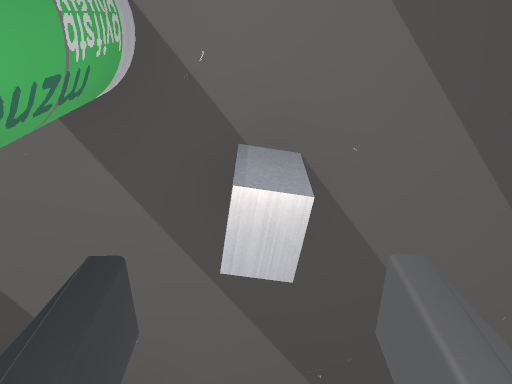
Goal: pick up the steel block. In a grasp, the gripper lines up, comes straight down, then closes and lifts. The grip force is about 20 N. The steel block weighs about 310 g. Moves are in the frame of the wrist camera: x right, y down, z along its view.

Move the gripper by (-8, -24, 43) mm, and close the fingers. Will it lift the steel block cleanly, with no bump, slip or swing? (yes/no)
yes

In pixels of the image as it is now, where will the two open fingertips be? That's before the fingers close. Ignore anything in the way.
(150, 201) and (321, 200)

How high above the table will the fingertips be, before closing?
26 mm

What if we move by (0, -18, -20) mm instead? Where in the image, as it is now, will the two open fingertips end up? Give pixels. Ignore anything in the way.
(100, 237) and (414, 235)

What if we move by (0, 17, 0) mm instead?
(133, 364) and (381, 363)

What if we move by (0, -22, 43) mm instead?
(171, 205) and (342, 204)

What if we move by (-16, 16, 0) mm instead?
(71, 359) and (319, 358)
